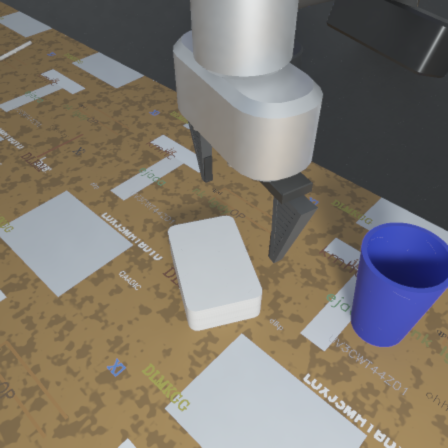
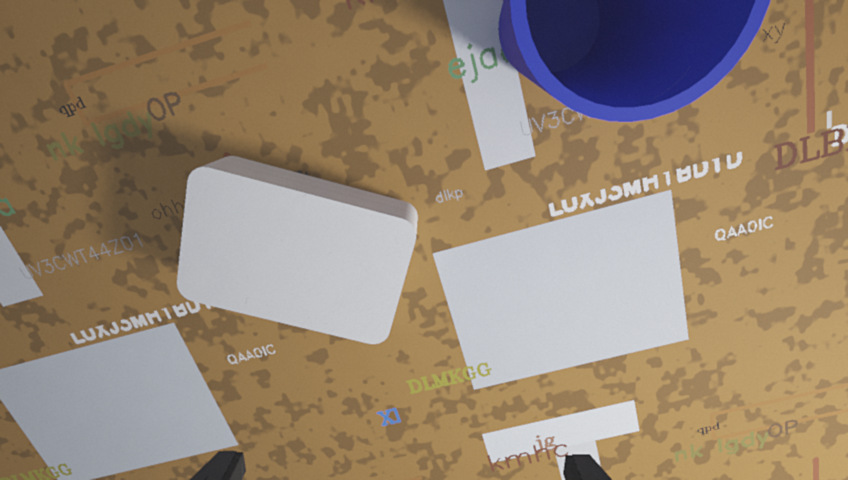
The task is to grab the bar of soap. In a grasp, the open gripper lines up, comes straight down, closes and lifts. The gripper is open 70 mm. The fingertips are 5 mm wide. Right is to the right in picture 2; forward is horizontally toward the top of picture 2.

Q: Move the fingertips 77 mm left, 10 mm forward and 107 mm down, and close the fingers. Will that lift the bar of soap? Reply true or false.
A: false

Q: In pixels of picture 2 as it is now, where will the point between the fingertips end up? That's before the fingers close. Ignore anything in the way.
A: (237, 247)

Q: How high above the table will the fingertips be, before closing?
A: 17 mm
